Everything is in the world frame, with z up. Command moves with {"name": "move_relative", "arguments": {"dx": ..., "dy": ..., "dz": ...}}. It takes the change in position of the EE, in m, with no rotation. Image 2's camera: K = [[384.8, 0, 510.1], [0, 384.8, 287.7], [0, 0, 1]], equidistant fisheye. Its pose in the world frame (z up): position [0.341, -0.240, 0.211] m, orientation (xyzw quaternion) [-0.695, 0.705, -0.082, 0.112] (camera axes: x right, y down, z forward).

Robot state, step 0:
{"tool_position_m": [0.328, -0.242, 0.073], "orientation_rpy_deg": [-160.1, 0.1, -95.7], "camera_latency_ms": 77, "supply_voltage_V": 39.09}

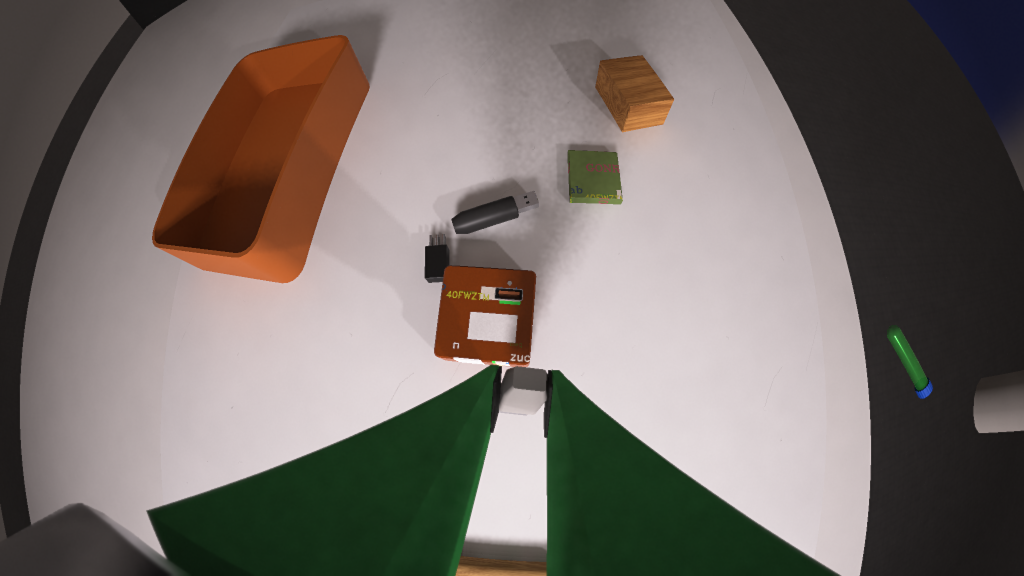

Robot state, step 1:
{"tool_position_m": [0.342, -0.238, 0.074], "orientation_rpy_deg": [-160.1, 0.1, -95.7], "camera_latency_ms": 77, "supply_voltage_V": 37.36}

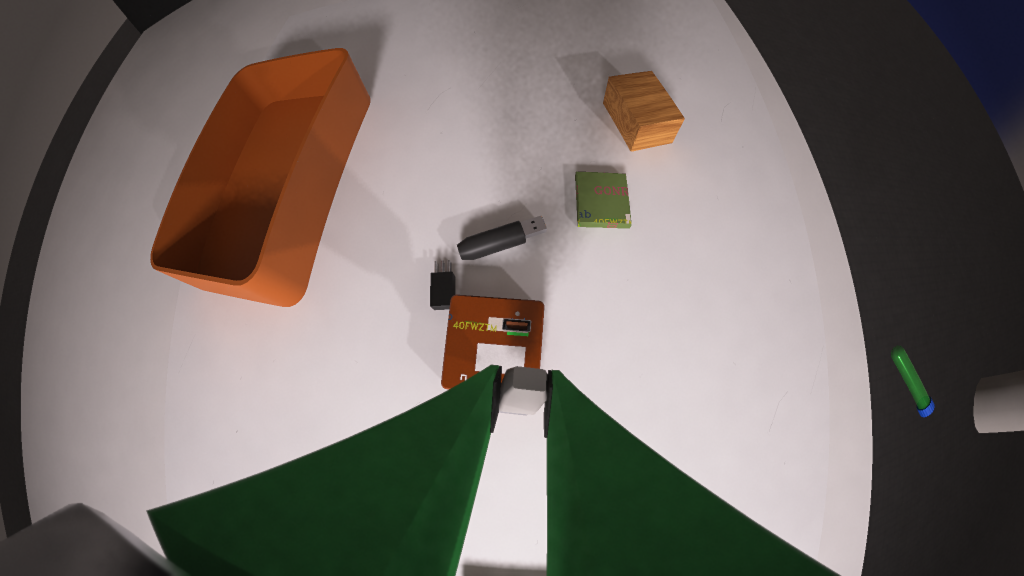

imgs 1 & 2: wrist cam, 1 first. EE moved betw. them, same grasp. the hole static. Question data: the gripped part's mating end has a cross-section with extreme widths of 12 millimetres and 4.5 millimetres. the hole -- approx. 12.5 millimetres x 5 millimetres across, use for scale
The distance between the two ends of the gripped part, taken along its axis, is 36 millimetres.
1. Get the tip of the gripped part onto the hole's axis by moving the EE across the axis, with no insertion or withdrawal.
{"name": "move_relative", "arguments": {"dx": 0.037, "dy": -0.001, "dz": 0.000}}
